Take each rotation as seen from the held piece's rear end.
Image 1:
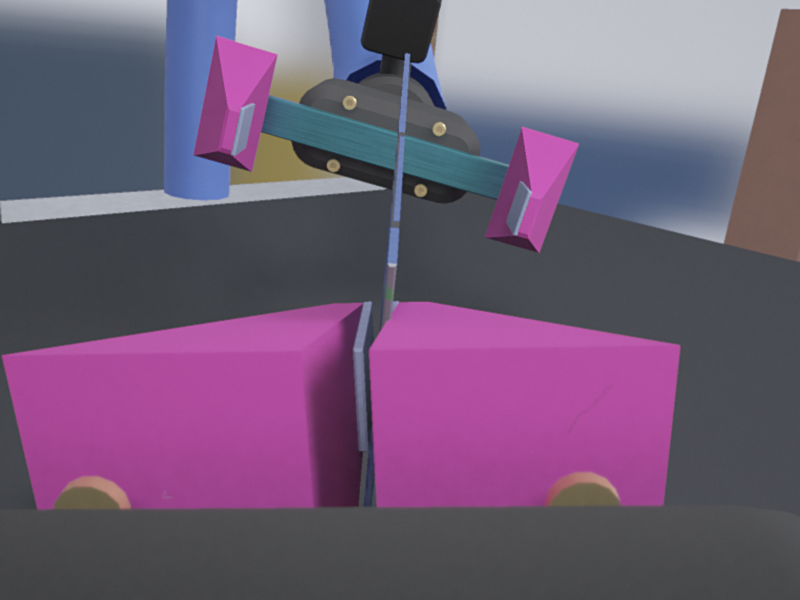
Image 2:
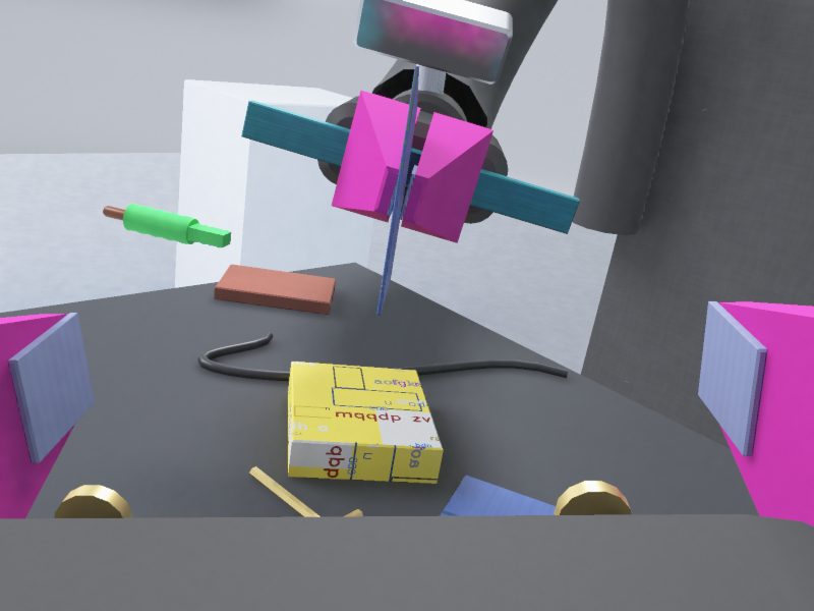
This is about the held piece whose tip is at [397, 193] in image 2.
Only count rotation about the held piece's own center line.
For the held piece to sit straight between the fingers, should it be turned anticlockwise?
Yes
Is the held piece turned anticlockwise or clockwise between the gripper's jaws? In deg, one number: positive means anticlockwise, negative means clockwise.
-7
